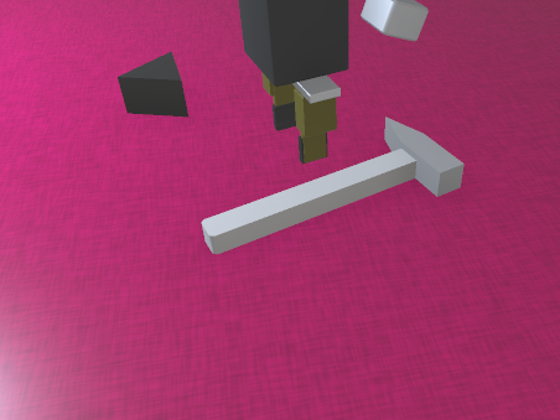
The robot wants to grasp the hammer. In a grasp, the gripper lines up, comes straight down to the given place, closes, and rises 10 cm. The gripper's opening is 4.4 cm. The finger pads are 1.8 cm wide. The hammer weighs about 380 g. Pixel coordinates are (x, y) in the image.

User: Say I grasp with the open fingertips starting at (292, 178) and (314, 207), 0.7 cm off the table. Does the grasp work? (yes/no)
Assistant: no
